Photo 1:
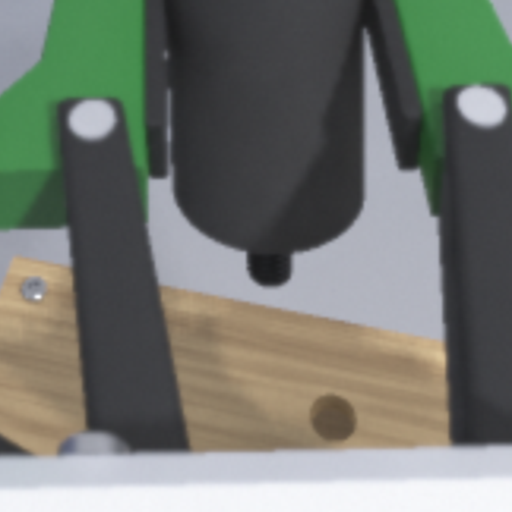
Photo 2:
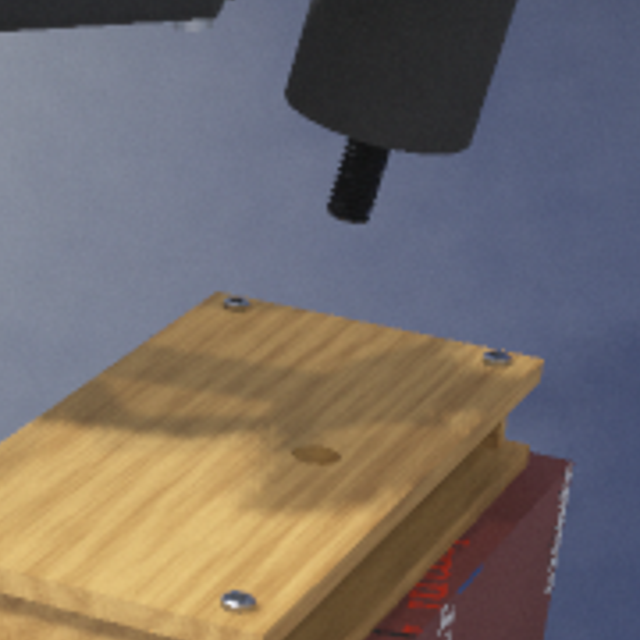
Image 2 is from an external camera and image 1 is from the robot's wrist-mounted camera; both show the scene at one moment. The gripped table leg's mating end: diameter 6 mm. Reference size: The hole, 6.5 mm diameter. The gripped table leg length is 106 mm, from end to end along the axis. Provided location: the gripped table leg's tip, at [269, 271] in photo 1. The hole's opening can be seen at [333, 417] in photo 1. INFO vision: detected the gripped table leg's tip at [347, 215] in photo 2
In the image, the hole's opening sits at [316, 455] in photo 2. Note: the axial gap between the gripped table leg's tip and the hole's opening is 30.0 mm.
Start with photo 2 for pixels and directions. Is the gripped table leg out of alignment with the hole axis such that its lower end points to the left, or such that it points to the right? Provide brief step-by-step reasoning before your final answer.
Lower end at [347, 215]
20 mm back along its center line: [393, 66]
If it were straight, that would be at [365, 60]
The difference has a component of 27.8 px to the right
At about 8.01 px/mm, that's 27.8 / 8.01 = 3.5 mm
Its top leans asin(3.5 / 20) = 10° that way, so its lower end points to the left
So: left
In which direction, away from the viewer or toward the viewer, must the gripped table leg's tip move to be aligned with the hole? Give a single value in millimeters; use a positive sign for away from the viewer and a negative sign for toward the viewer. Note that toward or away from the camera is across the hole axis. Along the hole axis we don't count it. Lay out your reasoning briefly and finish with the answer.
Photo 2: lower end at [347, 215], hole at [316, 455]
Photo 1: lower end at [269, 271], hole at [333, 417]
Let g be the gap along the axis, d the offset away from photo 2's camera, and s the offset to the right in photo 2
s ≈ 0.3 mm
In photo 2 it looks 31.0 mm out along the axis: 0.93 g + 0.37 d = 31.0
In photo 1 it looks -8.4 mm across the axis (right is positive): -0.97 d - 0.25 s = -8.4
Solving: g = 29.9 mm, d = 8.6 mm
So: -8.6
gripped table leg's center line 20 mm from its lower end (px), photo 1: [266, 137]
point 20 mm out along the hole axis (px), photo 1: [334, 319]
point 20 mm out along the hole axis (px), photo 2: [333, 310]
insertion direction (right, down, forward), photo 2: [-0.04, 0.86, 0.51]
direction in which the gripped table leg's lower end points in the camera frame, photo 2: [-0.21, 0.82, 0.54]
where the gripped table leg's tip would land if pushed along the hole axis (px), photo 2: [321, 431]
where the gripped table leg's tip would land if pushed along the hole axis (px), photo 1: [272, 422]
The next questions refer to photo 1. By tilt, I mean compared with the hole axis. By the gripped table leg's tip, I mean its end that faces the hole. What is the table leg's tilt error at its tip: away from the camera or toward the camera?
The tip is off by 10° toward the camera.
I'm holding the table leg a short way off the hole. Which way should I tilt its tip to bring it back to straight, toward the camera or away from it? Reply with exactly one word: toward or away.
away
